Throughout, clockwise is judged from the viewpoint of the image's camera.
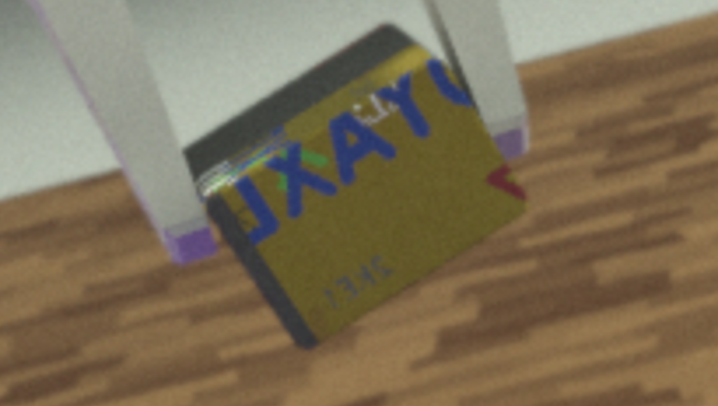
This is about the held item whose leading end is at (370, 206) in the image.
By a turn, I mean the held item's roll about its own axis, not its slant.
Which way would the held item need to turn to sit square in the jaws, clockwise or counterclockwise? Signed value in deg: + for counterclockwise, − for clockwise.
-14

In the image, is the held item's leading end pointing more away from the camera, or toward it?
Toward
